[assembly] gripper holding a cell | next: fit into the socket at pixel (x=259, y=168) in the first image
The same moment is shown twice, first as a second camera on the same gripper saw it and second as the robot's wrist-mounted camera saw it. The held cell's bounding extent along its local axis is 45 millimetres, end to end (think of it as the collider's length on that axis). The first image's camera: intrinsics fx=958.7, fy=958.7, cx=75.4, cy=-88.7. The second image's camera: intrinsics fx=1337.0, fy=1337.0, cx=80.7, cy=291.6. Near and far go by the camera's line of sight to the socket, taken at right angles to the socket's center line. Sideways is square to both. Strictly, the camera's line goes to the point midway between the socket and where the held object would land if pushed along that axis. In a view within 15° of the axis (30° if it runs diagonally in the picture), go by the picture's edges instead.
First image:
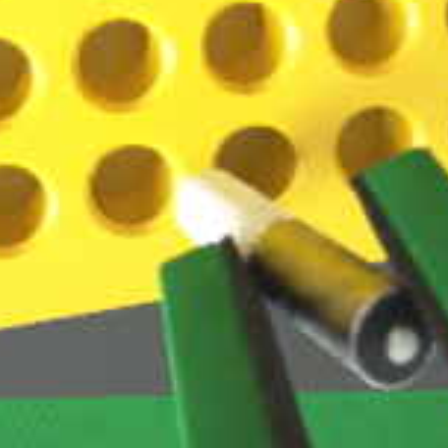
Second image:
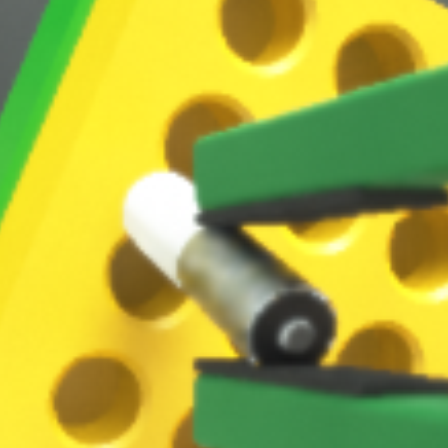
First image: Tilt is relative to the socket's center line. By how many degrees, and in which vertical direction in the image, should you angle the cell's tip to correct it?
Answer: 5° up
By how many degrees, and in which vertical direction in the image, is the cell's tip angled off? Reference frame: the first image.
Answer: 5° down
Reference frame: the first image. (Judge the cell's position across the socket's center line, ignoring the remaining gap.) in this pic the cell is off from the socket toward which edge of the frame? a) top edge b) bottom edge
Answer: b
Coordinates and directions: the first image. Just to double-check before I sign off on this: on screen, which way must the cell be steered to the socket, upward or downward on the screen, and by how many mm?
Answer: Upward, 5 mm
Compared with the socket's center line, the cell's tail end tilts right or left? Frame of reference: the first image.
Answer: right
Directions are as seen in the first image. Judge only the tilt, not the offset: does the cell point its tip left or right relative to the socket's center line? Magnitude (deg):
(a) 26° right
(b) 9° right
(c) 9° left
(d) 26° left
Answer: c
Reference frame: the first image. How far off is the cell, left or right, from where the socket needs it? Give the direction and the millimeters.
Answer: 8 mm left
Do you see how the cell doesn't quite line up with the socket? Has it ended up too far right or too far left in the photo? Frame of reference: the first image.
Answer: It's ended up too far left.
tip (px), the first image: (208, 203)
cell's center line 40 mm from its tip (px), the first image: (373, 323)
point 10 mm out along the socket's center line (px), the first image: (283, 196)
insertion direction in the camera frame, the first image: [-0.15, -0.12, 0.98]
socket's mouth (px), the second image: (155, 276)
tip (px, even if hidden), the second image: (159, 210)
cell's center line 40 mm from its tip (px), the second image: (278, 319)
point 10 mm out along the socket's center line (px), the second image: (181, 288)
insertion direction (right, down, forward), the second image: [-0.28, -0.17, 0.95]
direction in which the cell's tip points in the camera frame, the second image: [-0.27, -0.35, 0.90]
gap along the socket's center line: 1 mm
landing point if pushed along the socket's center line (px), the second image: (156, 209)
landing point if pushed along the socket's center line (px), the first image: (206, 201)
